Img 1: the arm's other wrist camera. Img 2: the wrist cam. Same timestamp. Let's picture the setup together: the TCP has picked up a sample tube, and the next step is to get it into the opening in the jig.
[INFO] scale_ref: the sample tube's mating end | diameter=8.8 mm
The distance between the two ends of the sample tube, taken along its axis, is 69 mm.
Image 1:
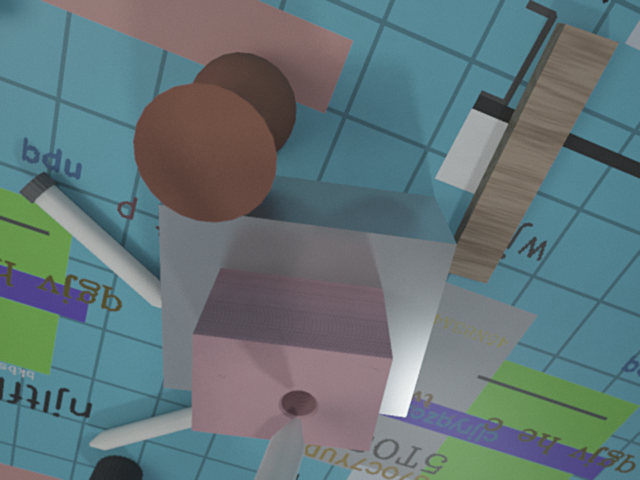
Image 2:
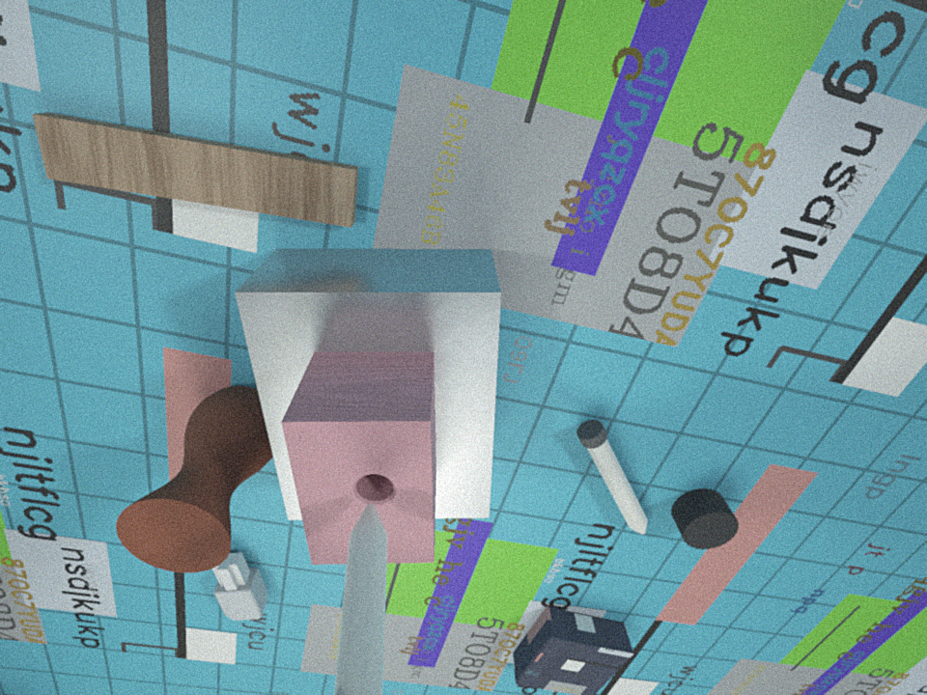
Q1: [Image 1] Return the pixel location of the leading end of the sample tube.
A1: (297, 420)
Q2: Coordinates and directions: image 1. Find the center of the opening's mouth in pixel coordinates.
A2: (298, 405)
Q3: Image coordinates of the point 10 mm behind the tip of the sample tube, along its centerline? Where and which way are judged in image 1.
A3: (284, 453)
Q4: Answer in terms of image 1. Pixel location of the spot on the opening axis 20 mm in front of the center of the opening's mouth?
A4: (292, 471)
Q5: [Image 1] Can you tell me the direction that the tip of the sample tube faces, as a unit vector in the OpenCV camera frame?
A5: [0.25, -0.47, 0.84]
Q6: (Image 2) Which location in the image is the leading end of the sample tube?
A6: (370, 506)
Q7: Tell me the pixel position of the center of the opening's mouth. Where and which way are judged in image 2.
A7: (374, 489)
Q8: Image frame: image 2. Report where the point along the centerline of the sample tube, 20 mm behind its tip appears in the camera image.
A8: (365, 591)
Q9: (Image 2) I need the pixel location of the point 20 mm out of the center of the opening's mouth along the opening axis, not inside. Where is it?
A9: (362, 558)
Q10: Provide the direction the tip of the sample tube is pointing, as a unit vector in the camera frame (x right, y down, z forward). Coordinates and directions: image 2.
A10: [-0.08, -0.67, 0.74]
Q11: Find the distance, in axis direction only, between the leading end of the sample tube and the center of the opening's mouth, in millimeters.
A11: 5
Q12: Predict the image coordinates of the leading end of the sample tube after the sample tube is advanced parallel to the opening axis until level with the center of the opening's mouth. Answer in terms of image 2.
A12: (373, 489)
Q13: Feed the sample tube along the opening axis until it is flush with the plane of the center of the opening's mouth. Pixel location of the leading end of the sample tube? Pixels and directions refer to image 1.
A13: (298, 404)
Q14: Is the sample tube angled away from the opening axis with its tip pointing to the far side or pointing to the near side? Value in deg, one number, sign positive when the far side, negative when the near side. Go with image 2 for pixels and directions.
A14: -11
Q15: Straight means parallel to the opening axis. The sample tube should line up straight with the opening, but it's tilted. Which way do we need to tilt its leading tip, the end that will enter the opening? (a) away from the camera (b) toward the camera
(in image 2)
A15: a
